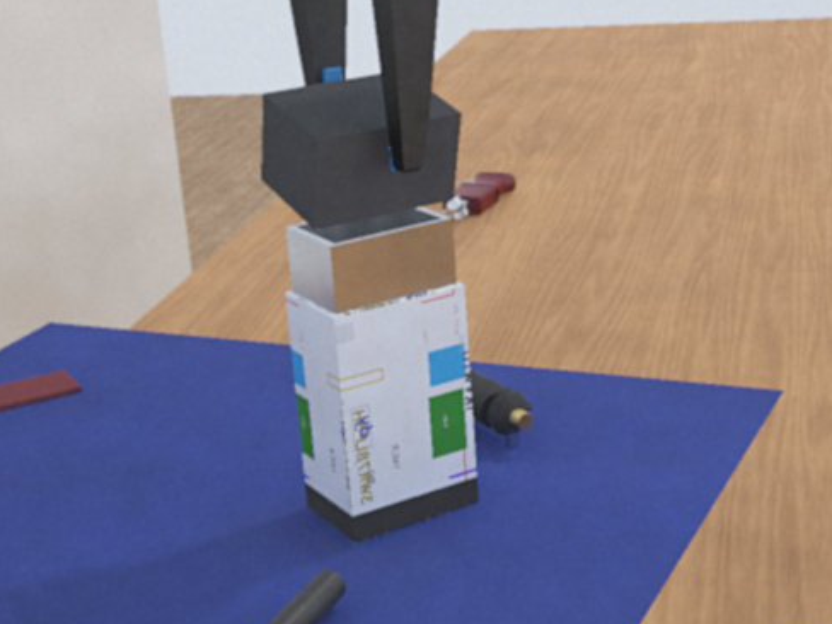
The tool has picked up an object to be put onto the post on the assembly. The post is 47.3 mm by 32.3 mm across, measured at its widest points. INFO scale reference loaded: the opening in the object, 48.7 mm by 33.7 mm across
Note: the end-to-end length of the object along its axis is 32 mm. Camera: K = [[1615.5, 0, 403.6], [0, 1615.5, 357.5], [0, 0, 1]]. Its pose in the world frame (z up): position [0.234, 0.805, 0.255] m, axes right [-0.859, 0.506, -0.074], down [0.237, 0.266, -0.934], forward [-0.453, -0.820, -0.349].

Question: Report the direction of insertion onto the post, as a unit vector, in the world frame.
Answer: [0.00, 0.00, -1.00]

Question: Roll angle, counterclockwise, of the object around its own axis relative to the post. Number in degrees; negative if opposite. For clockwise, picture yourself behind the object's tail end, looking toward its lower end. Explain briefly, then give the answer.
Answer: Across its lower end, its midline runs from [286, 204] to [424, 176]
Matched to the post, that would run from [286, 204] to [424, 176]
So it's rolled about 0°
So: 0

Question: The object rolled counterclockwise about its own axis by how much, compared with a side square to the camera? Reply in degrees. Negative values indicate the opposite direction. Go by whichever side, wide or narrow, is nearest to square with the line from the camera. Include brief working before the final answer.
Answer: Across its lower end, its midline runs from [286, 204] to [424, 176]
Square to the camera, that would run from [278, 185] to [435, 195]
So it's rolled about 31° counterclockwise
So: 31

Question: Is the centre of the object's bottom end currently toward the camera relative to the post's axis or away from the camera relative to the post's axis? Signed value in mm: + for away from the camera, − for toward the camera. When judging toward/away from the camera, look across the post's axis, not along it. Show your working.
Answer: Lower end at [357, 190], post at [368, 222]
Gap along the axis ≈ 11.6 mm
Pushed straight on, it lands at [359, 223]
Its miss has a component of 0.2 px toward the camera
Scale that way ≈ 0.79 px/mm
Offset = 0.2 / 0.79 = 0.3 mm
So: -0.3

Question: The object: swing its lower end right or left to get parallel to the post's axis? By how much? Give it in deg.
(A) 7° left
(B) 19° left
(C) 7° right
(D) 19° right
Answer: C

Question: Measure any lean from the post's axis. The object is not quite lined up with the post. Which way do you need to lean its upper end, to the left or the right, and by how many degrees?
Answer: To the left, 7°

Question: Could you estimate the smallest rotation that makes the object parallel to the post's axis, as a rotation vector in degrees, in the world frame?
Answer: [15, 1, 0]

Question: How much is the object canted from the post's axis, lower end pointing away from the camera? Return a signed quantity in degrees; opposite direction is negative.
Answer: 13

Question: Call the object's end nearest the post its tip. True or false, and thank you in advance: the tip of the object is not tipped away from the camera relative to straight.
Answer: False

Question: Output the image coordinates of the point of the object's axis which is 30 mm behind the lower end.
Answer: [361, 108]

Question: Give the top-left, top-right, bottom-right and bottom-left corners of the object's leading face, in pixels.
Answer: [260, 180], [396, 153], [453, 200], [313, 230]

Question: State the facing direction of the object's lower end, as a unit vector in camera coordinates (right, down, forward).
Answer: [-0.07, 0.84, 0.54]

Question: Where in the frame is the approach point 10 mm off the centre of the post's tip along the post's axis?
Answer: [366, 194]

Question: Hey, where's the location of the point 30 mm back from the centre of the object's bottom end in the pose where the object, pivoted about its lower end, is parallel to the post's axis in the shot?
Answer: [349, 102]

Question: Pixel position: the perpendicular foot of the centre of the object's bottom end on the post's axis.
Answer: [365, 189]
